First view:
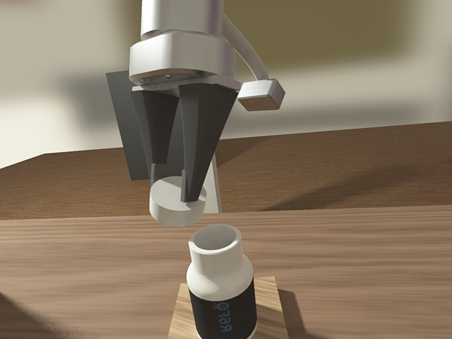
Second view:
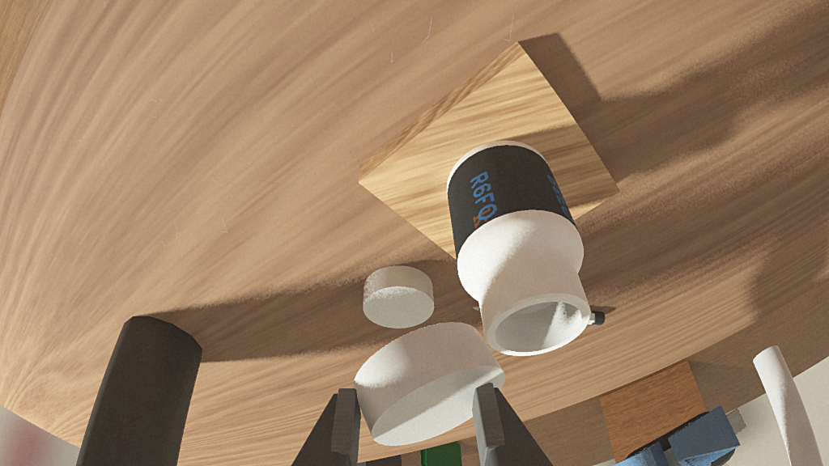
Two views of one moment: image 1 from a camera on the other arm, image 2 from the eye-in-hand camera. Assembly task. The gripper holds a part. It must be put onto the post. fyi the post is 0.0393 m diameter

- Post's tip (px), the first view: x=214, y=237
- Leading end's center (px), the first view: x=177, y=207
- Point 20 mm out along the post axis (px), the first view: x=211, y=213
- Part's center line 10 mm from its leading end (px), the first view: x=178, y=198
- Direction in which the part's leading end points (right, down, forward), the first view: [-0.18, 0.84, 0.52]
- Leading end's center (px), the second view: x=418, y=367
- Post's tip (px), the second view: x=538, y=329
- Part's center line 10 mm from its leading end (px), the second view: x=431, y=391
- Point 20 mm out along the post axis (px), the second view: x=550, y=378
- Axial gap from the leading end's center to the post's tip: 0.013 m
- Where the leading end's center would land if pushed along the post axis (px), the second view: x=417, y=335
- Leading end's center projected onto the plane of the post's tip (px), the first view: x=179, y=221

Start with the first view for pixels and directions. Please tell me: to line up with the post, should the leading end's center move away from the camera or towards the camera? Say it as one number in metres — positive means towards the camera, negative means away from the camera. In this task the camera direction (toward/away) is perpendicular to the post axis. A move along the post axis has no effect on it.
0.035

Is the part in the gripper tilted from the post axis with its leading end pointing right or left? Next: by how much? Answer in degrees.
14 degrees left

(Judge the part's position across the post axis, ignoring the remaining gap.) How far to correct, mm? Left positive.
-25 mm

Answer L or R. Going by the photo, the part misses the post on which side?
L

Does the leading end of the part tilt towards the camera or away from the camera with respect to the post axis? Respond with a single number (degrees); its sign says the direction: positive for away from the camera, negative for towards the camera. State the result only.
16
